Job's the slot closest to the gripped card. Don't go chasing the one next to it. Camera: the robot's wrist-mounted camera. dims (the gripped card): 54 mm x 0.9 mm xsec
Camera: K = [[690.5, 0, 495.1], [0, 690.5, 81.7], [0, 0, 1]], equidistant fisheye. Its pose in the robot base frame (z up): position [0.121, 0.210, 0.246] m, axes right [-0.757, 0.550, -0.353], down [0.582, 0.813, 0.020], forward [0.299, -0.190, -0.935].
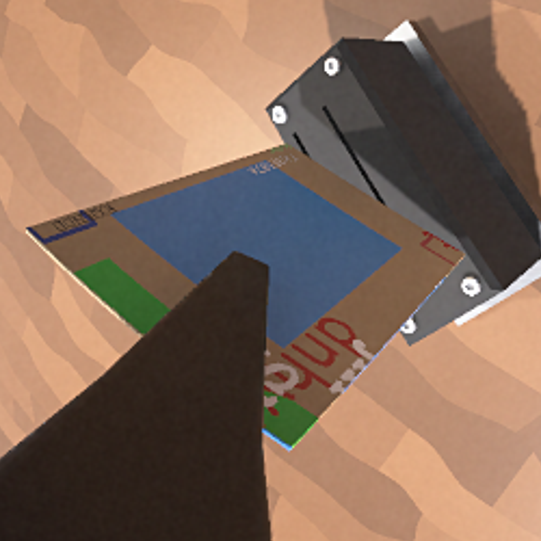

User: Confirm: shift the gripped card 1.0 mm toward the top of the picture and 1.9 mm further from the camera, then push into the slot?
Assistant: Not yet. Swing the gripped card's rear end 6° toward the top of the picture and 6° further from the camera, pivoting on its leading end. Twist it 25° clockwise, as seen from its rear end. Then make that move, and guide it straight in.
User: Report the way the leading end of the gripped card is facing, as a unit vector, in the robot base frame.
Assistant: [0.06, -0.12, -0.99]
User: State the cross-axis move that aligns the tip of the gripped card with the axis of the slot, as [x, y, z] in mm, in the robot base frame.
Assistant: [1.6, -1.5, 0.0]
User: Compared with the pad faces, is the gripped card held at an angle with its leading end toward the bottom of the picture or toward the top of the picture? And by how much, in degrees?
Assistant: 0°
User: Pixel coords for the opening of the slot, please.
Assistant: [376, 193]
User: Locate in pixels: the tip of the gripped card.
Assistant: [372, 198]
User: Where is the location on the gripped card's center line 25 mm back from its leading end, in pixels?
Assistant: [326, 226]
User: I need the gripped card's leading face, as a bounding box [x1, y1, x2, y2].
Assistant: [290, 145, 460, 253]
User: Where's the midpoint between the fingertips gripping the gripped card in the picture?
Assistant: [248, 267]
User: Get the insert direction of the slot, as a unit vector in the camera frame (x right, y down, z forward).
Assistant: [0.35, -0.02, 0.94]
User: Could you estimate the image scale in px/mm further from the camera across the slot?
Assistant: 3.3
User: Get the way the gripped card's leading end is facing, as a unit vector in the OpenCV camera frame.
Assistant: [0.23, -0.08, 0.97]
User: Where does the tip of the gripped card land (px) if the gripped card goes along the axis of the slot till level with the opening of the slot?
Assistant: [383, 195]
